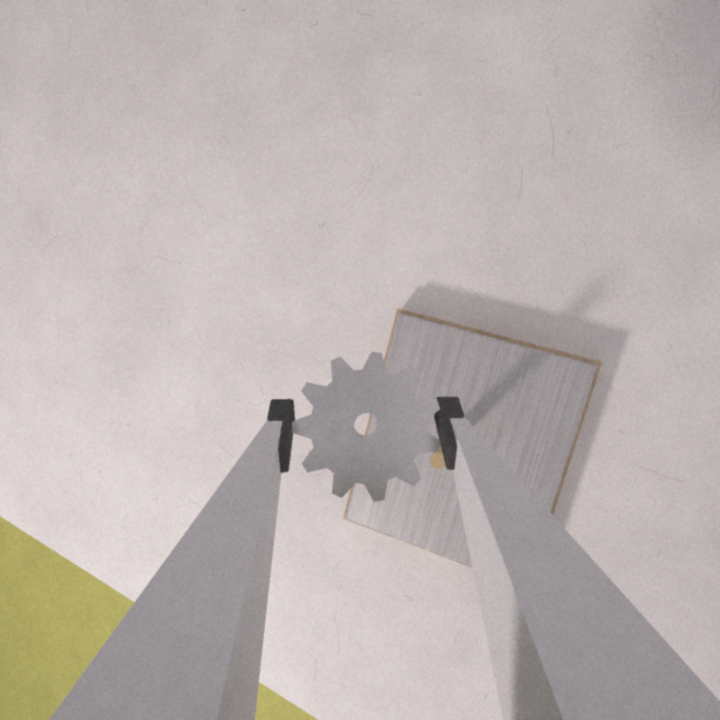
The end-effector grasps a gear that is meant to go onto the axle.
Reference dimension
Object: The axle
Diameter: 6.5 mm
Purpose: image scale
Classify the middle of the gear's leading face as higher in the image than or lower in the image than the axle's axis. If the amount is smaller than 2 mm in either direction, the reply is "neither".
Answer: higher
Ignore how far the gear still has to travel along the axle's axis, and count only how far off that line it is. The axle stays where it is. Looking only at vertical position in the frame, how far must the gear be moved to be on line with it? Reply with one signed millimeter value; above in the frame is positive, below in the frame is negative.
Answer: -21 mm
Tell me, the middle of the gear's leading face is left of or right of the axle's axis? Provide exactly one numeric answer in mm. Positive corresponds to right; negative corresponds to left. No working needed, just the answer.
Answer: -18
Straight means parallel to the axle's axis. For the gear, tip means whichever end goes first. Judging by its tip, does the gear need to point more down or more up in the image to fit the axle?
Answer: up
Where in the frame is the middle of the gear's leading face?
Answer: (365, 423)
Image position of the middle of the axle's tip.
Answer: (438, 461)
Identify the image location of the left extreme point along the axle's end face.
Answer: (429, 460)
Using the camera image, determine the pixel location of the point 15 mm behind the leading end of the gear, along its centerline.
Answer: (367, 425)
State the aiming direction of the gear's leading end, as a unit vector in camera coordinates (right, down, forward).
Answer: [-0.02, 0.06, 1.00]
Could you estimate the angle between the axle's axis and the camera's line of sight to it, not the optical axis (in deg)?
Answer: 17°
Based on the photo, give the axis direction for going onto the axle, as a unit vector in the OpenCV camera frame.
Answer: [0.29, -0.07, 0.95]
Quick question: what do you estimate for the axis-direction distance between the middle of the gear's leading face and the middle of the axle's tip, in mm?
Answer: 37 mm
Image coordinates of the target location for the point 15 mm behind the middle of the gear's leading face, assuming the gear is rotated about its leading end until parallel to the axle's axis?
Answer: (351, 432)
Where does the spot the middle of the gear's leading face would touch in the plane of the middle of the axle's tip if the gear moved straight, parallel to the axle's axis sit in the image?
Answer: (391, 405)
